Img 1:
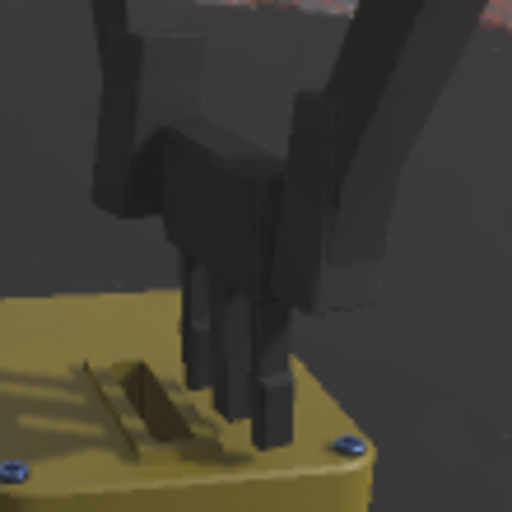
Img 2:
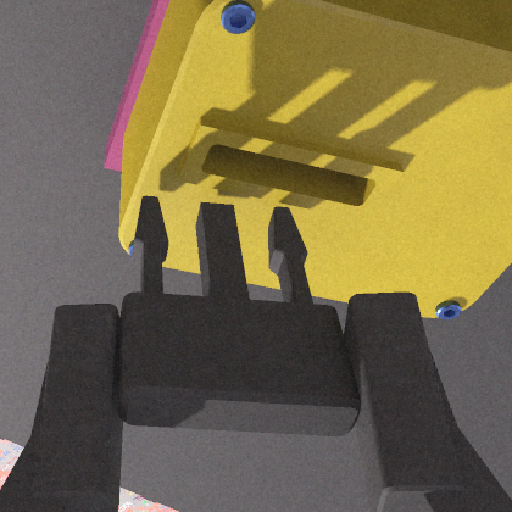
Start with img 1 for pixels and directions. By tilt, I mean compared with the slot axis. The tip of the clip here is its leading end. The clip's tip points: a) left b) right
b
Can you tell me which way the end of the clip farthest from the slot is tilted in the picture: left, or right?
Left
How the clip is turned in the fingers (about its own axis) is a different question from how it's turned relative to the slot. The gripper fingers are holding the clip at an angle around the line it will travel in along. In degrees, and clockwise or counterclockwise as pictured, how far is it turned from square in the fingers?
12 degrees, clockwise
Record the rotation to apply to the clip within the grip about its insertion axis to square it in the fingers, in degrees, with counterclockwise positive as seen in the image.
+12°
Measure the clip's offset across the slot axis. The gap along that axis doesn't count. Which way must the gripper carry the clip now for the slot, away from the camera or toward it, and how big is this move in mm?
Away from the camera, 6 mm.
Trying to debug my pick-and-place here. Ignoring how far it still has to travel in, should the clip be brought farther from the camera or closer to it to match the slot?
Farther
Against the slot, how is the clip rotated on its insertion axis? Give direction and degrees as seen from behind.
Anticlockwise 9°
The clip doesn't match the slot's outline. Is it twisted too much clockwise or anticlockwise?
anticlockwise
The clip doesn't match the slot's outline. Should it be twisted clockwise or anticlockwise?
clockwise
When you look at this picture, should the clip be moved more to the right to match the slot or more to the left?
left
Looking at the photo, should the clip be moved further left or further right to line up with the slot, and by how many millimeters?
Further left, 15 mm
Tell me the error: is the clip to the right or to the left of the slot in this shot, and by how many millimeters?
To the right, 15 millimeters
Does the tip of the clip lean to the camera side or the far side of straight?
It leans to the far side, by 2°.
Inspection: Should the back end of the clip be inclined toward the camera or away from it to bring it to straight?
The back end should be inclined 2° away from the camera.
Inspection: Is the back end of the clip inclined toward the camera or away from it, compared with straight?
The back end is inclined 2° toward the camera.
